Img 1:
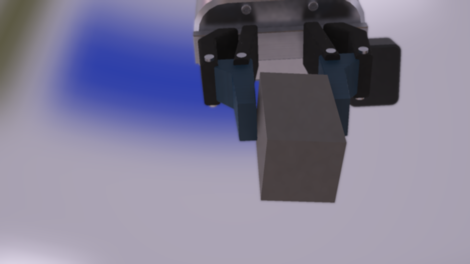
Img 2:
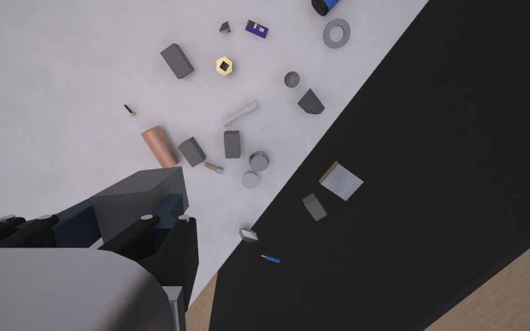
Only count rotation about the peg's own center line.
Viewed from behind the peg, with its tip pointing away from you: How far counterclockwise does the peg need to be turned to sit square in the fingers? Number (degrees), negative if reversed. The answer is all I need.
-6
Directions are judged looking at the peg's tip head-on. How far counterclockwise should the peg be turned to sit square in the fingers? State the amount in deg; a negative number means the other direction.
6
